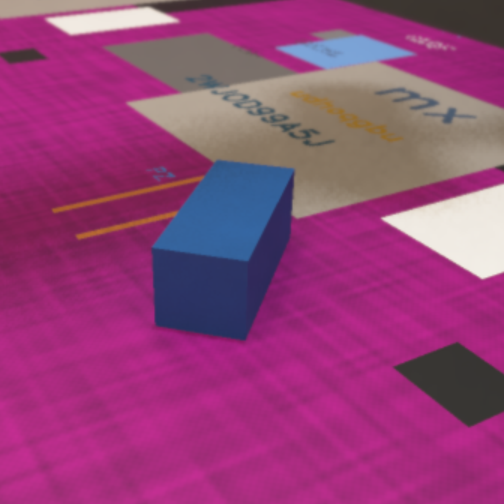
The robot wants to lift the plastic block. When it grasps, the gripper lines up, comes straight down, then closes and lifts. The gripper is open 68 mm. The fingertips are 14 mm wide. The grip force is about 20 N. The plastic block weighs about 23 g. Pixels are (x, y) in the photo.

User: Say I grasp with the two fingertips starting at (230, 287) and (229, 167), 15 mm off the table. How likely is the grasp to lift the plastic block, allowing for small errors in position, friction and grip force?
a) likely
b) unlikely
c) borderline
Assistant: c
